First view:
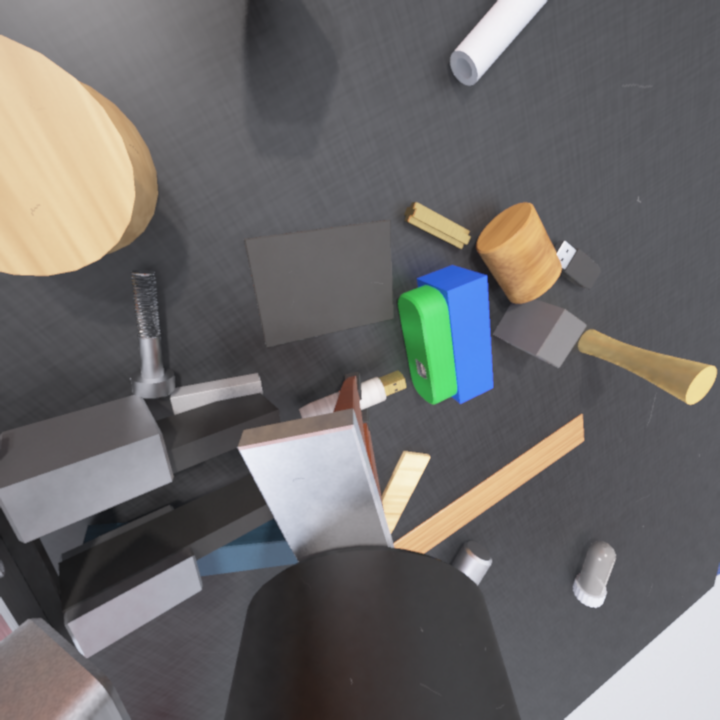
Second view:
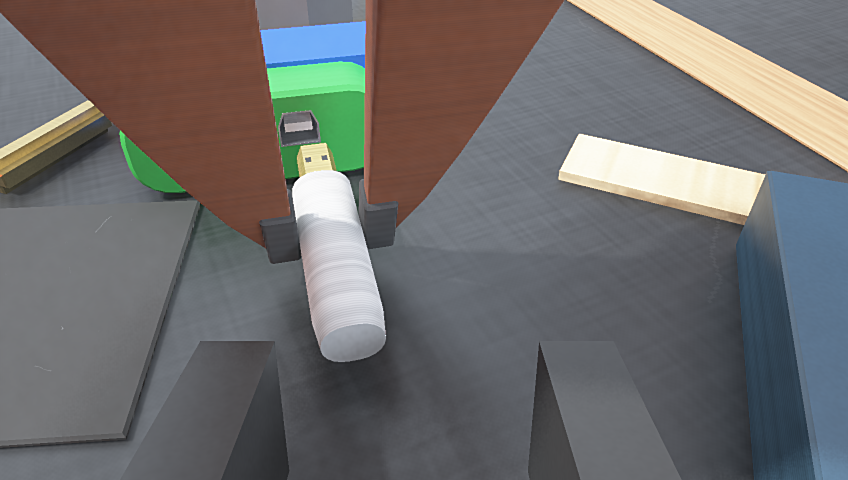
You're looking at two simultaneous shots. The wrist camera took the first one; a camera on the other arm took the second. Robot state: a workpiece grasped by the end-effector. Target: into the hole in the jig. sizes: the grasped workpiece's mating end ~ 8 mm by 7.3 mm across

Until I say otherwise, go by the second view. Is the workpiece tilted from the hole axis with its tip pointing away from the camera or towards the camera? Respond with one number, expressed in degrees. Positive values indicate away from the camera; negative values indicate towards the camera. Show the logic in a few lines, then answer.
If it were straight, the workpiece would be seen about 32° from end-on
It's seen about 36° from end-on
Its tail end leans 36 - 32 = 4° away from the camera, so its tip points towards the camera
=> -4
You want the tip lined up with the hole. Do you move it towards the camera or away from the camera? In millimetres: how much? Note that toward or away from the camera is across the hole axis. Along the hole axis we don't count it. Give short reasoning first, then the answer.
The second view: tip at x=314, y=157, hole at x=298, y=128
The first view: tip at x=402, y=379, hole at x=421, y=369
Let g be the gap along the axis, d the offset away from the second view's camera, and s the offset to the right in the second view
s ≈ 2.3 mm
In the second view it looks 6.9 mm out along the axis: 0.49 g + 0.87 d - 0.01 s = 6.9
In the first view it looks 10.7 mm out along the axis: 0.93 g + 0.31 d + 0.2 s = 10.7
Solving: g = 10.3 mm, d = 2.2 mm
=> Towards, 2.2 mm
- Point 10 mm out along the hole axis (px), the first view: x=404, y=377
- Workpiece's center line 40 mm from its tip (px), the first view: x=329, y=409
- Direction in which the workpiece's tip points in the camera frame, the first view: [0.92, -0.35, 0.18]
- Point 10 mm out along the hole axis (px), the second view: x=303, y=150
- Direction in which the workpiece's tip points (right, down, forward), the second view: [-0.24, -0.67, 0.70]
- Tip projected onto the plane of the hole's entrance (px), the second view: x=310, y=134
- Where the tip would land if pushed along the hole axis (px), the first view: x=419, y=372
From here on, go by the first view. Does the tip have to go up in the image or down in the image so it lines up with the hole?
Up
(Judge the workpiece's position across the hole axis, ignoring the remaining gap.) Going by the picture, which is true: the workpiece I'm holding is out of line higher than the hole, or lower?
lower
